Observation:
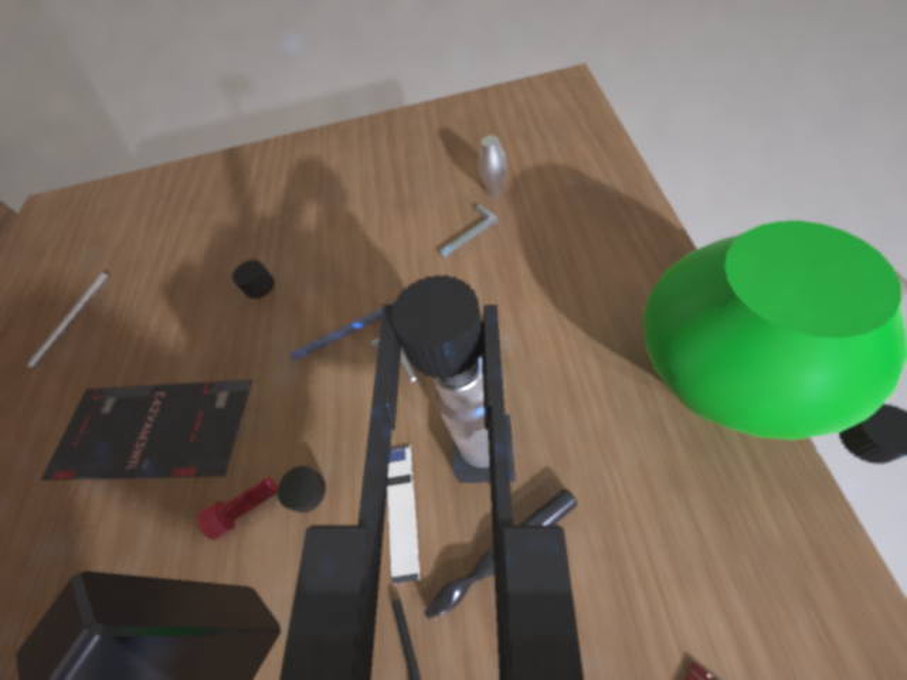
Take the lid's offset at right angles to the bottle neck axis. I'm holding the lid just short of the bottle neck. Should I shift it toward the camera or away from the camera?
I should shift it away from the camera.
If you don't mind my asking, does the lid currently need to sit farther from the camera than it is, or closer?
farther
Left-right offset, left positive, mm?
1.5 mm
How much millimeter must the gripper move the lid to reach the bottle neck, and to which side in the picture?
1.5 mm to the right
